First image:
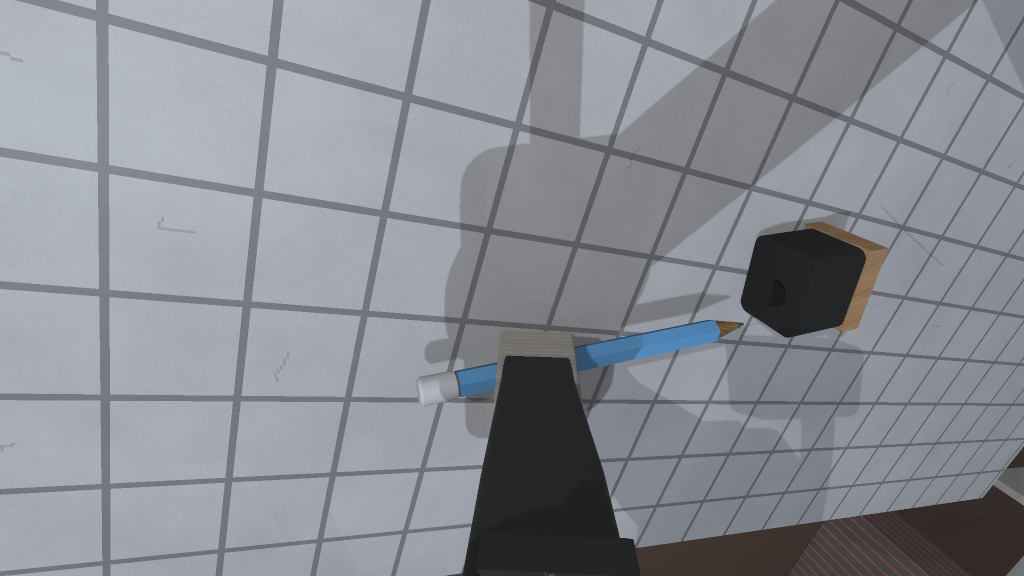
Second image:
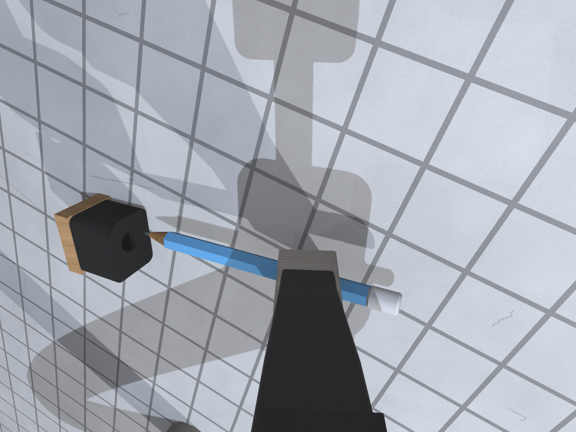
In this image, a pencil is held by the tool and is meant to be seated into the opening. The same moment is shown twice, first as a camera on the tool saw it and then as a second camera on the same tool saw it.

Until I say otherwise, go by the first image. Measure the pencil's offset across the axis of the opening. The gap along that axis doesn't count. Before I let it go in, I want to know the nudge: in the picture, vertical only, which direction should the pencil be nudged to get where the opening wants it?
Up
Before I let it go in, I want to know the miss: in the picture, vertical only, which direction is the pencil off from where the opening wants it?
Down
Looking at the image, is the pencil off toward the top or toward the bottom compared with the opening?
It's off toward the bottom of the image.
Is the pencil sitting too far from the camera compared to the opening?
Yes
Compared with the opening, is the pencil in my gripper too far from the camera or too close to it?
It's too far from the camera.
